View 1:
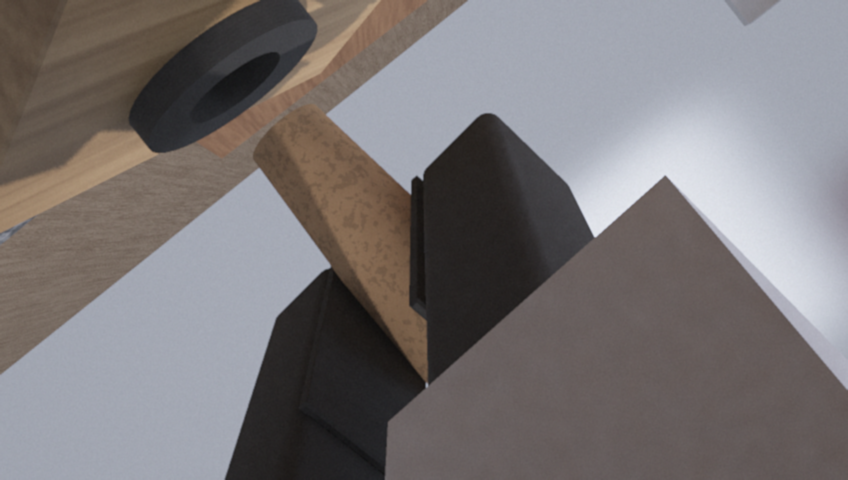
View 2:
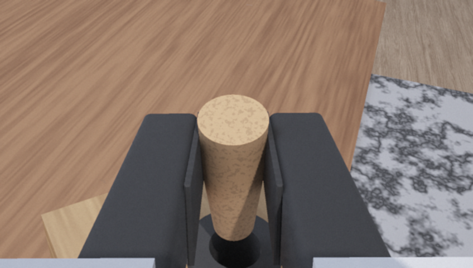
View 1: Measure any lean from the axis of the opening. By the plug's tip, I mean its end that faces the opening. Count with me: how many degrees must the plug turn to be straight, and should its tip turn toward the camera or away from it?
8 degrees, toward the camera.
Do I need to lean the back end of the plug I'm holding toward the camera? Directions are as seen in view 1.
No.
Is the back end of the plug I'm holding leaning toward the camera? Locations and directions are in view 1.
Yes.
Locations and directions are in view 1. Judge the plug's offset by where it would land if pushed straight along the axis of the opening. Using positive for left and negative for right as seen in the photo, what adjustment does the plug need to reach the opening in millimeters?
+1.5 mm
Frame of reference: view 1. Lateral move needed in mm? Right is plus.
-1.5 mm
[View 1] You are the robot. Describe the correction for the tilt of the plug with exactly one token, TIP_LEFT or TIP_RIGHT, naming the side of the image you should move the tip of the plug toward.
TIP_RIGHT
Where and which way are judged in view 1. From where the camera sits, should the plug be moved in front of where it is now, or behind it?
in front
